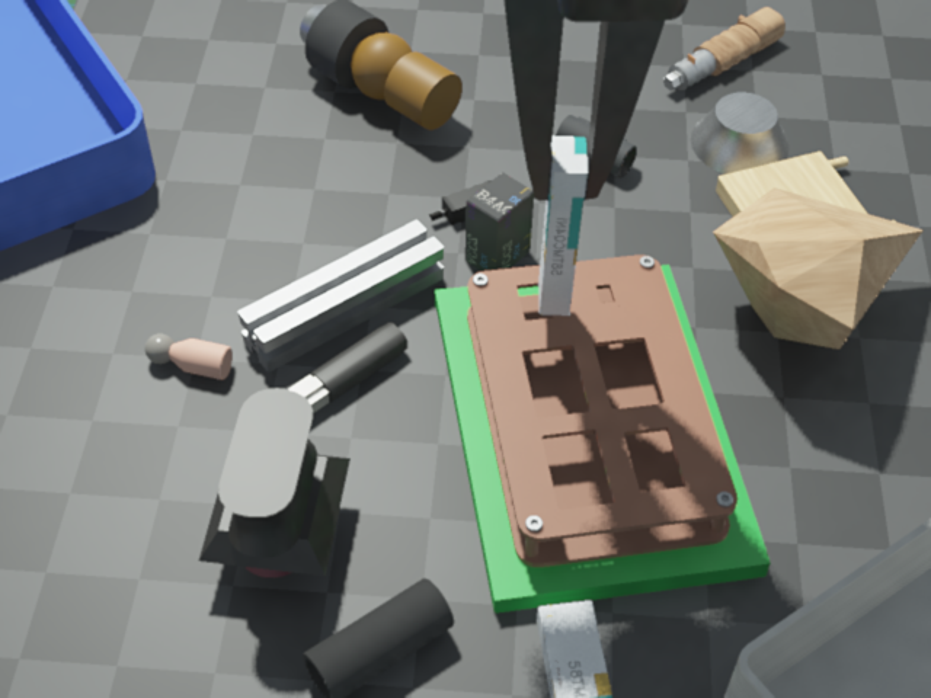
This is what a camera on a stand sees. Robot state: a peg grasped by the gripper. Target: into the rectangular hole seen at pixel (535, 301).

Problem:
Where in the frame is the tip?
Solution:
(554, 296)
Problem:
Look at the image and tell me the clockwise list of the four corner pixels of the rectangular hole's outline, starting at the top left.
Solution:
(516, 285), (545, 281), (555, 317), (525, 321)
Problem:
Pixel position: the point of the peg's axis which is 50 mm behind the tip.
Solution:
(564, 202)
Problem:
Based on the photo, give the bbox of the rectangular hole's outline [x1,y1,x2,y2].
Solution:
[516, 281, 555, 321]
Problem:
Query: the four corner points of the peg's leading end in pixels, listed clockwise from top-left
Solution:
(538, 278), (568, 279), (570, 315), (539, 314)
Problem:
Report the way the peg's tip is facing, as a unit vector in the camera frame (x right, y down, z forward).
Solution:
[-0.02, 0.66, 0.75]
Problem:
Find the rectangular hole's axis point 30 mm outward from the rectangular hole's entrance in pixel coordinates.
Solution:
(539, 249)
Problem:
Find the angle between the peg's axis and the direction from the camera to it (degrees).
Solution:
44°
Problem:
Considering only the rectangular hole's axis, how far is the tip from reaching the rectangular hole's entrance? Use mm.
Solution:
11.9 mm
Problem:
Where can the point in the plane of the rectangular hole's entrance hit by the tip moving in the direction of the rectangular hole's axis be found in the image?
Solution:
(552, 316)
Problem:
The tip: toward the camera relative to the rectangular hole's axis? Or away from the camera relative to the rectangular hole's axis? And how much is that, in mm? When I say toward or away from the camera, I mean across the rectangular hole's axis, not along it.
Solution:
toward, 7.5 mm
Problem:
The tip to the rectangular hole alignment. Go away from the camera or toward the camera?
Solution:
away
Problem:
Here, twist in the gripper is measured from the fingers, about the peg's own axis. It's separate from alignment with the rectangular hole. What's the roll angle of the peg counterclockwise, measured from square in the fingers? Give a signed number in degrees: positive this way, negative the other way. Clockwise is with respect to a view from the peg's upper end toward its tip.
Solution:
-5
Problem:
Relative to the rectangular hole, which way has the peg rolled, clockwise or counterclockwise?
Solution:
clockwise
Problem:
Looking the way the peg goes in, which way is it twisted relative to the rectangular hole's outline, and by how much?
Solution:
Clockwise, 10°
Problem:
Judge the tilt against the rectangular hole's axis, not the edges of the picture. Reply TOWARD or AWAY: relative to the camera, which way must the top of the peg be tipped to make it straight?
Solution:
TOWARD
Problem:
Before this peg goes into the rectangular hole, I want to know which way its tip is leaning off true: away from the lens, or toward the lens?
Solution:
Toward the lens
